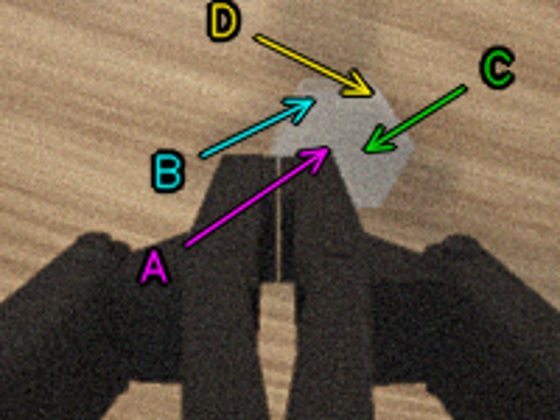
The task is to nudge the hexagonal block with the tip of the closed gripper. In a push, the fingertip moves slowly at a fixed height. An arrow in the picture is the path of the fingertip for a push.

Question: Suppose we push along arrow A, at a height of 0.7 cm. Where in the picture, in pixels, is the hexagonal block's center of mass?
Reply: [340, 142]

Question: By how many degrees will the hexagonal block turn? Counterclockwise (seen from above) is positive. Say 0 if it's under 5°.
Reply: 0
